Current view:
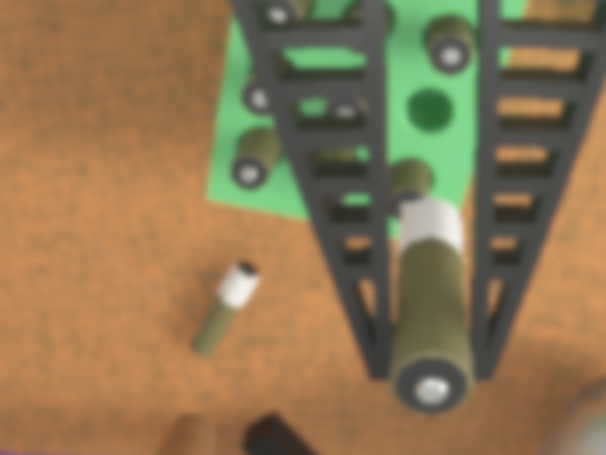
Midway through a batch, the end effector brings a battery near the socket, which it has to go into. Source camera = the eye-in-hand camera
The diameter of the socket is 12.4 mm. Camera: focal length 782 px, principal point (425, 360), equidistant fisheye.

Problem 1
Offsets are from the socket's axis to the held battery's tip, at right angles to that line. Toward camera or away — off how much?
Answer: 4.0 mm toward the camera.
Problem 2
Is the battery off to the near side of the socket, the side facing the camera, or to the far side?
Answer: near
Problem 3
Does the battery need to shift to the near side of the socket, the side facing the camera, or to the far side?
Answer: far
